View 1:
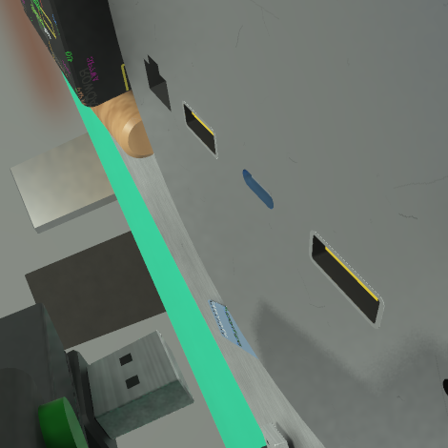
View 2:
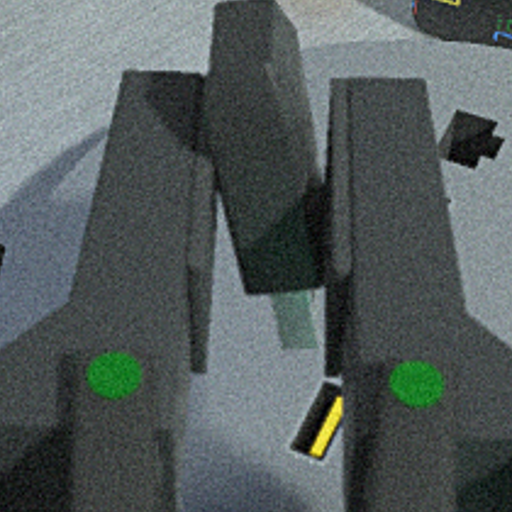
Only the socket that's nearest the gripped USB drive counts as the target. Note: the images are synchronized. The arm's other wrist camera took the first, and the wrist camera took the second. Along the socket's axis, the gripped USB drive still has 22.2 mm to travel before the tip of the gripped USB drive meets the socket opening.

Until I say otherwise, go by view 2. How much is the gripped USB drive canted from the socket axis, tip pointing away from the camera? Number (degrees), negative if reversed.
-3

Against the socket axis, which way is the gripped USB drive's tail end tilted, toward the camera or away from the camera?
Away

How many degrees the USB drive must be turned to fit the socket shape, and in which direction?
23° clockwise

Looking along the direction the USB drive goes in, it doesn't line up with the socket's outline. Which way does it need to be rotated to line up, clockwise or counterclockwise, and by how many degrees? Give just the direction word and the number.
clockwise 23

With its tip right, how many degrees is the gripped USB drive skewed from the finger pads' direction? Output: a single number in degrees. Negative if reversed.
10

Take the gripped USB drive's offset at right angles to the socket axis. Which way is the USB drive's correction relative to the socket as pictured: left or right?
Right

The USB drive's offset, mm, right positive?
-4 mm
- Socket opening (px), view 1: (342, 277)
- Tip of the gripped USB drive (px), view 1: (175, 363)
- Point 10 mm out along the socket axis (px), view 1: (261, 307)
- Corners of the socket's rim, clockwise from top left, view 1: (313, 233), (380, 300), (375, 325), (311, 257)
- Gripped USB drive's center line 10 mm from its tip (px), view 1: (109, 395)
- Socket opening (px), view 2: (323, 420)
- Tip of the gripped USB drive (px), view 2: (301, 313)
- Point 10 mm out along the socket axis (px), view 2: (327, 375)
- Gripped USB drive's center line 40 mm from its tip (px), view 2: (244, 44)
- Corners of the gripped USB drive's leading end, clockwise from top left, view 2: (283, 279), (319, 276), (319, 349), (282, 352)
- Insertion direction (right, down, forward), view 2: [-0.02, 0.67, 0.74]
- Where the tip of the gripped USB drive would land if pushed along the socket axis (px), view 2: (295, 418)
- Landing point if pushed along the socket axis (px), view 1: (347, 301)

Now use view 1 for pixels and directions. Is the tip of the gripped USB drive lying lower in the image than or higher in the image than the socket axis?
Lower

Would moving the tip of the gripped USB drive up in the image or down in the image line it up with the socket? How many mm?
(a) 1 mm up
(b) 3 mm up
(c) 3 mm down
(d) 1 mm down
b

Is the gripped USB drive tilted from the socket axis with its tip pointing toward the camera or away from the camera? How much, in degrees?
Toward, 9 deg

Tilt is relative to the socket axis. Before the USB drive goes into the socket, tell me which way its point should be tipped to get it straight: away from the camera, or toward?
Away
